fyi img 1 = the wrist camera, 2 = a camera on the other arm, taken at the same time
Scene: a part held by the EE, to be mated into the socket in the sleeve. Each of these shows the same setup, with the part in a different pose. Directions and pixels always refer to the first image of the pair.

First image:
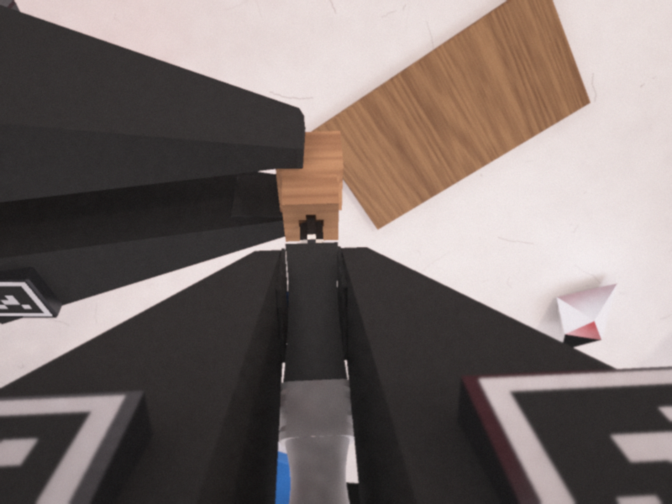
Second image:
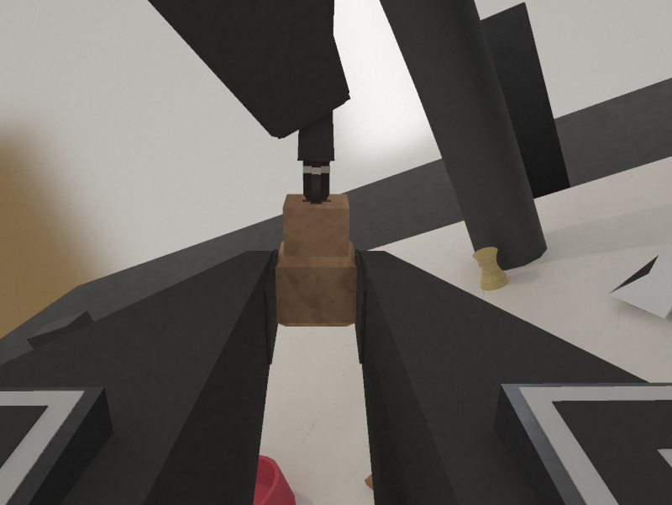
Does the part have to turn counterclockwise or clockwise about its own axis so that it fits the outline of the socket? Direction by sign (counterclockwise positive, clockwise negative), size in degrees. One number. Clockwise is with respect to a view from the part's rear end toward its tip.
0.0
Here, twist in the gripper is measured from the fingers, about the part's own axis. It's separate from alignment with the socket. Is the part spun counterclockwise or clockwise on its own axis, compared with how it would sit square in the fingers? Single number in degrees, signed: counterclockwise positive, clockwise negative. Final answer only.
0.0
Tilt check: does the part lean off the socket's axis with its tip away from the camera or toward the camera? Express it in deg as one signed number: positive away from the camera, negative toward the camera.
0.0
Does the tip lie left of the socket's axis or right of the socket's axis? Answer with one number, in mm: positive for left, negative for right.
0.0
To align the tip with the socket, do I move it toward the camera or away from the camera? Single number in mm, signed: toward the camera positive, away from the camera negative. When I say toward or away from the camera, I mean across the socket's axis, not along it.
0.0
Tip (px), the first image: (311, 223)
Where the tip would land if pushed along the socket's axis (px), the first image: (311, 223)

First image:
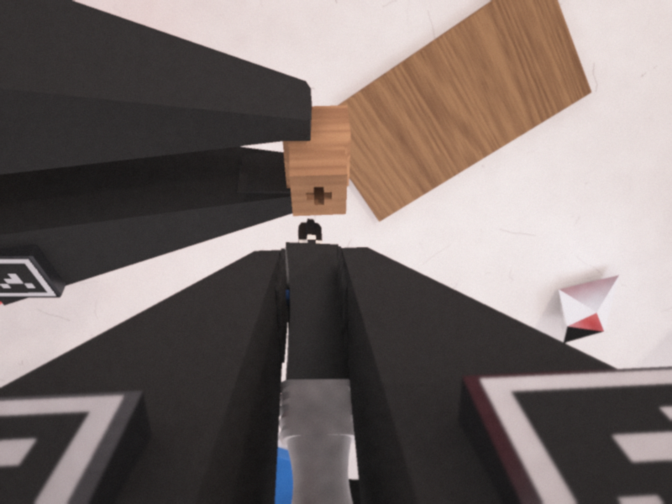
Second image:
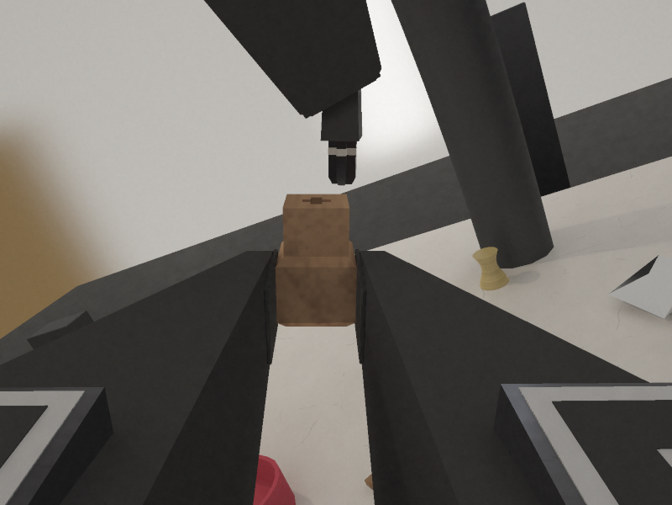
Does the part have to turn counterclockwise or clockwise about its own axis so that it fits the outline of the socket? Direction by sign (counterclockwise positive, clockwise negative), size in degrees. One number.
7.6
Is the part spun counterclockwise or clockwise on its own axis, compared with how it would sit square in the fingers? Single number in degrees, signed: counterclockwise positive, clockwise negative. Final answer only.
-7.6
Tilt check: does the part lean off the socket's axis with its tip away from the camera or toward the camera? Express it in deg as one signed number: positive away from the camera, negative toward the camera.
0.4
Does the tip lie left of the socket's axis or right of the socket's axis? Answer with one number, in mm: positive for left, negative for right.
2.4
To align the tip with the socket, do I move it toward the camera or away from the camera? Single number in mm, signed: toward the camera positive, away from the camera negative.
4.8
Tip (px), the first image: (309, 224)
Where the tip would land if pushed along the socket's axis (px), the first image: (309, 211)

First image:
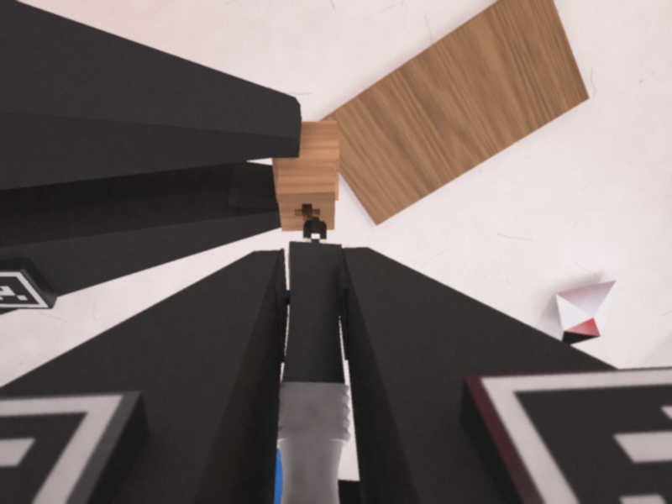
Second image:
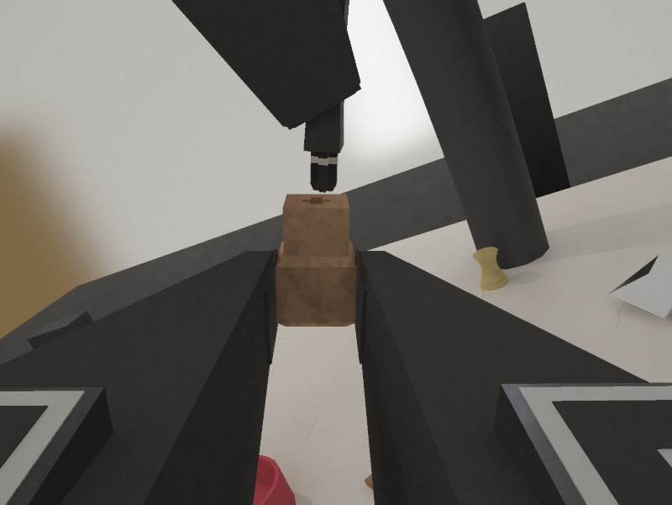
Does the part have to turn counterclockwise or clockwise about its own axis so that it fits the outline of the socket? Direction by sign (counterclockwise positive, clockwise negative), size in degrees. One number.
6.3
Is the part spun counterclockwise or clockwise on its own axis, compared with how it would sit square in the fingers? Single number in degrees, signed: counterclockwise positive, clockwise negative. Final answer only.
-6.3
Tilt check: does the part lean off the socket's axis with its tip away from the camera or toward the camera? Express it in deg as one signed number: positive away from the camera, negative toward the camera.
-1.8
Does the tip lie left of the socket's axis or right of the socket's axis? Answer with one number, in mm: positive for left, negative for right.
-1.6
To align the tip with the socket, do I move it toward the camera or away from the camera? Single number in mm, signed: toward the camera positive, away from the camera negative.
1.3
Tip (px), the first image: (314, 222)
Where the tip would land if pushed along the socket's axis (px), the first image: (314, 216)

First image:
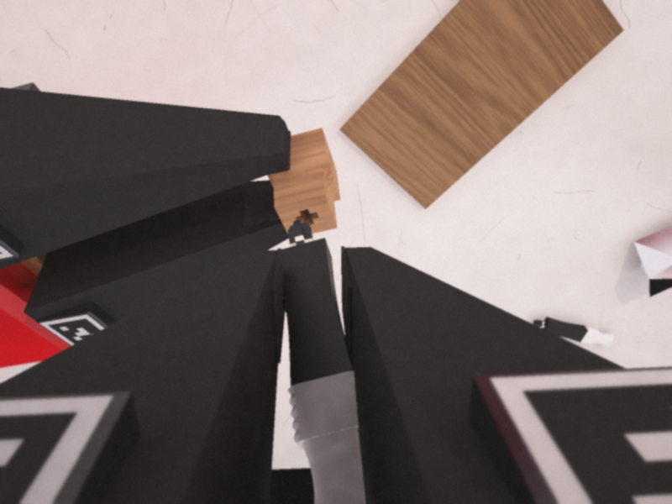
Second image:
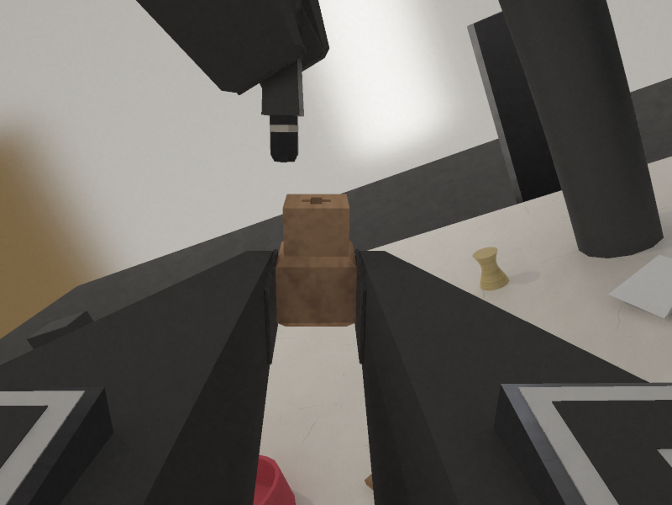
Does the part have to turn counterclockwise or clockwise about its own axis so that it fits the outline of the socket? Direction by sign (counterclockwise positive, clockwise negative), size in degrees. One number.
2.3
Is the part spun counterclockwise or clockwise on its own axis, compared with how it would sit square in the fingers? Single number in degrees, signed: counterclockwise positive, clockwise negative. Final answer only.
12.3
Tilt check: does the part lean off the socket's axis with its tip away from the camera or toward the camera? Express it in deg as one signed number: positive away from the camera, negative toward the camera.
0.9
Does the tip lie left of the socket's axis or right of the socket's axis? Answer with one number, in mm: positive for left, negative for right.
1.9
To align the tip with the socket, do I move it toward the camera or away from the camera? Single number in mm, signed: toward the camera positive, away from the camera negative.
-5.6
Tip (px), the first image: (298, 225)
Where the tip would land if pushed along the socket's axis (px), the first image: (297, 201)
